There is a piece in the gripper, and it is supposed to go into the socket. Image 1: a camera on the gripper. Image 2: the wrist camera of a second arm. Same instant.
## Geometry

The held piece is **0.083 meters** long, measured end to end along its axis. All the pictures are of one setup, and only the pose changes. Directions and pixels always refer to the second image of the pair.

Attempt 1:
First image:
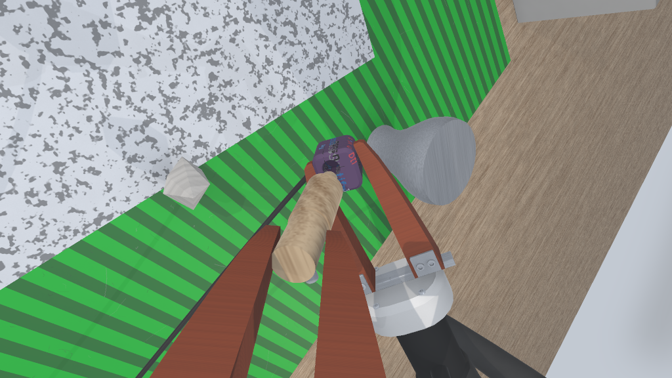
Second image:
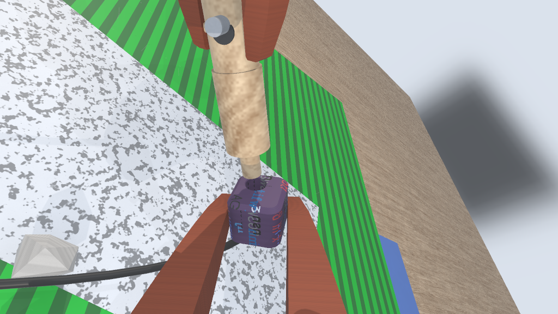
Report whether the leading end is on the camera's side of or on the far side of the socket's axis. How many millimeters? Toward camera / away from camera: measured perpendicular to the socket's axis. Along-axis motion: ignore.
2 mm to the camera's side
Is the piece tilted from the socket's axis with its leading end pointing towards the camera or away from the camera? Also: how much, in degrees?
3° towards
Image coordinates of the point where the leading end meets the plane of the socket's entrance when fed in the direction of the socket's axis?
(252, 186)

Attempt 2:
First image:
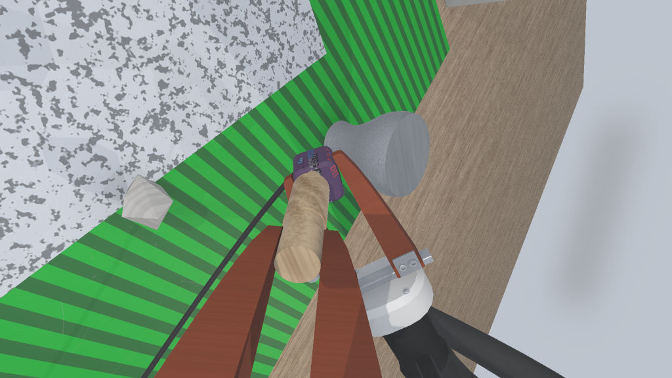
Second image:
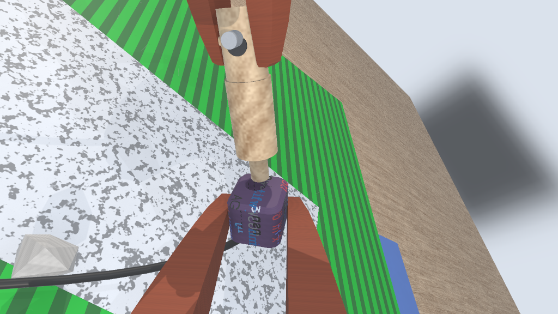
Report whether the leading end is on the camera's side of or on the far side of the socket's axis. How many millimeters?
4 mm to the far side
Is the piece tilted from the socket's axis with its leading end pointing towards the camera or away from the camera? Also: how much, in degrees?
6° towards
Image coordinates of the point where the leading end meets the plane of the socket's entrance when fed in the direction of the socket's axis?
(260, 179)

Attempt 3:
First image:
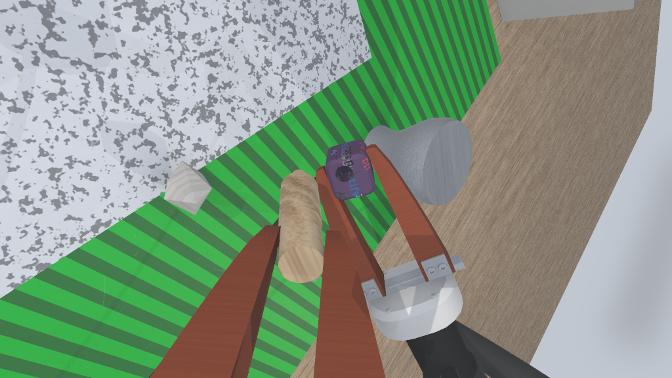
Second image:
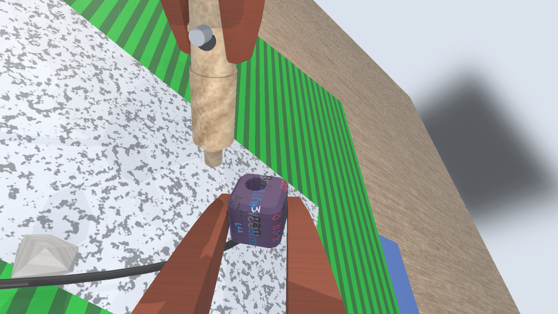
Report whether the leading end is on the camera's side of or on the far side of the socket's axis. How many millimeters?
17 mm to the far side
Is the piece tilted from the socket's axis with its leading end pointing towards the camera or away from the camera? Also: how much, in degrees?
5° away
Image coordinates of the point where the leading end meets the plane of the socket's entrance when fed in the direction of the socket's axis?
(214, 168)

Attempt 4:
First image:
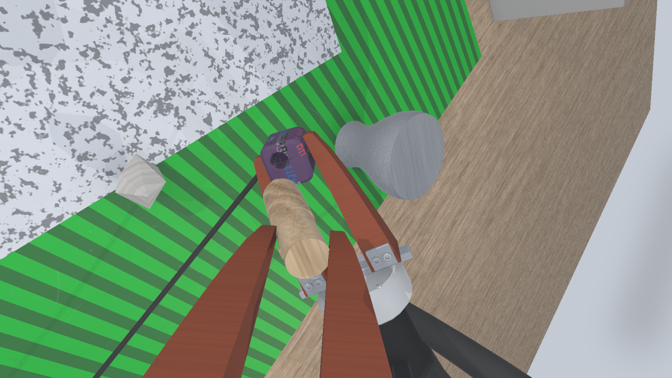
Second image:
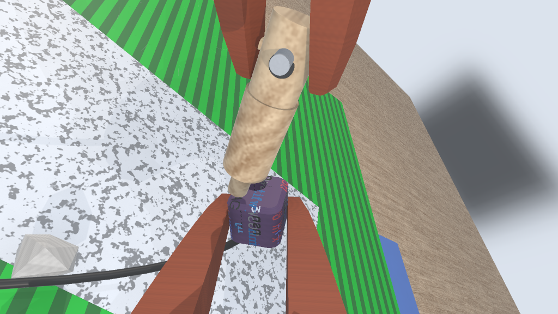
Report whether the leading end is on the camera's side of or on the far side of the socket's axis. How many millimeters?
11 mm to the camera's side
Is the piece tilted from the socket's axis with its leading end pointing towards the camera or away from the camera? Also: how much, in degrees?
7° away
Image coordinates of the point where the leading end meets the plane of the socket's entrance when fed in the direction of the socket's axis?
(237, 198)

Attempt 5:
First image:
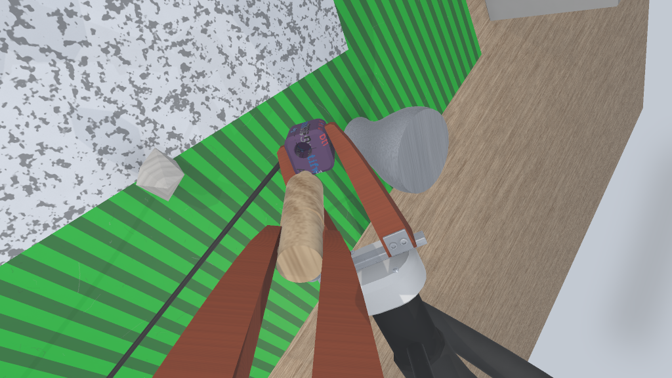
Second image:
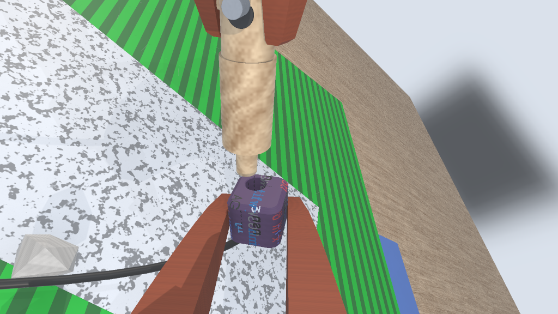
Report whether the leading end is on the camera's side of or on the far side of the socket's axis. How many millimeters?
11 mm to the camera's side
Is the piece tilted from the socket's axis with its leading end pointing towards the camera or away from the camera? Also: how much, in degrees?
2° away
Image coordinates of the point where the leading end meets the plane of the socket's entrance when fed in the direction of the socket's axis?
(248, 197)

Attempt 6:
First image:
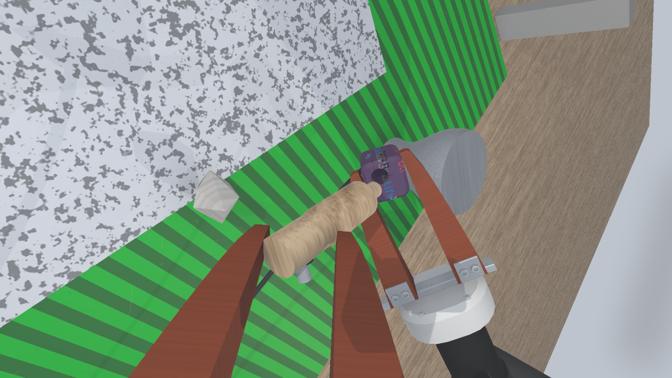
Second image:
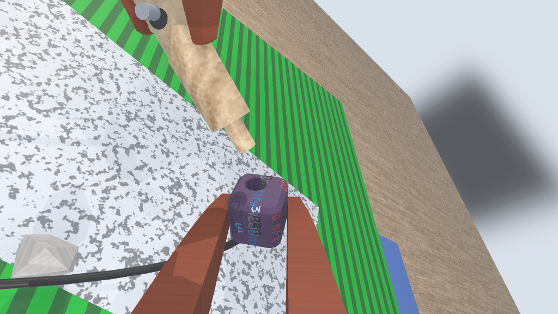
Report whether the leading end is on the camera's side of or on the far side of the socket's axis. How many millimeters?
3 mm to the far side
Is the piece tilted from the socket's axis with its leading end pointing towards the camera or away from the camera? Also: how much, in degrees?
21° towards
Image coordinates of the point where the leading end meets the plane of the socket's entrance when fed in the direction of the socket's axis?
(248, 180)
